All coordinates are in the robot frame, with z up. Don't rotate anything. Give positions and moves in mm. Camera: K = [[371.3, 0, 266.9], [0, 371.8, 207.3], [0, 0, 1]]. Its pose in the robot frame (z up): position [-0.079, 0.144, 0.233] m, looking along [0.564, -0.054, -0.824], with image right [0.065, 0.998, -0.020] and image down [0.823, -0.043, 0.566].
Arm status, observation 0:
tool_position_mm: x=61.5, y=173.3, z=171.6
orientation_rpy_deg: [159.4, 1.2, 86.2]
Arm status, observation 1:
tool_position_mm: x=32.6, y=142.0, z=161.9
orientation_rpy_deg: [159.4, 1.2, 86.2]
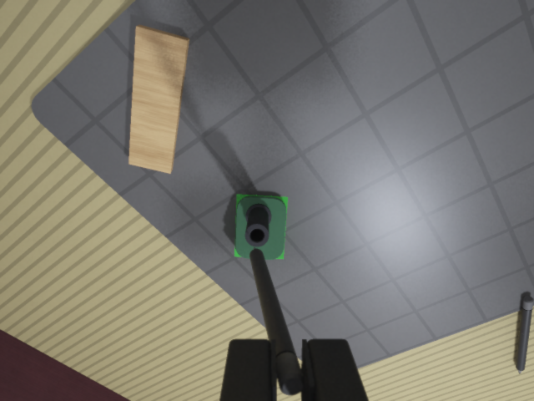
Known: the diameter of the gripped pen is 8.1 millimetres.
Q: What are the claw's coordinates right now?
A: x=32.6, y=142.0, z=161.9

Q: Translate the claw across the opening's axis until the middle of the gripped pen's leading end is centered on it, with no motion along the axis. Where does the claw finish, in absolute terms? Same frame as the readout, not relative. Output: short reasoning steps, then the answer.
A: Now at x=32.6, y=142.0, z=161.9
Move by x=-5.9, y=1.8, z=-2.3
x: 32.6 - 5.9 = 26.7
y: 142.0 + 1.8 = 143.8
z: 161.9 - 2.3 = 159.6
Answer: x=26.7, y=143.8, z=159.6

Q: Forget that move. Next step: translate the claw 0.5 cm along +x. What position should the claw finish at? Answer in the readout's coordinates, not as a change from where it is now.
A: x=37.6, y=142.0, z=161.9

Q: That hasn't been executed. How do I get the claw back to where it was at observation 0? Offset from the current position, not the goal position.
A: x=28.9, y=31.3, z=9.7
